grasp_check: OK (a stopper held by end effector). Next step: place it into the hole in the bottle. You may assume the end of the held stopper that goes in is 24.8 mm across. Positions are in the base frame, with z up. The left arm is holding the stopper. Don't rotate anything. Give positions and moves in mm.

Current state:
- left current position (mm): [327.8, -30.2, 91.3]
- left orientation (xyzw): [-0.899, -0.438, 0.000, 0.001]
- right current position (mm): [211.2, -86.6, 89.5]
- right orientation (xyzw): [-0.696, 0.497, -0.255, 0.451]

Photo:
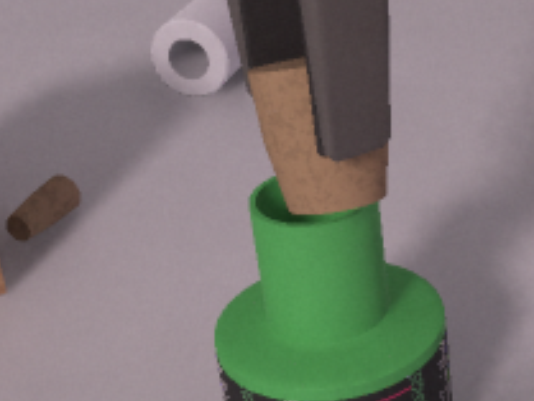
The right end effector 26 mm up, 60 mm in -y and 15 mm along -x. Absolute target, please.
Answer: [196.2, -146.6, 115.5]
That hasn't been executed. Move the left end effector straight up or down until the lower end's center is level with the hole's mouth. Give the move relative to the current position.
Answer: [0.0, 0.0, -9.9]
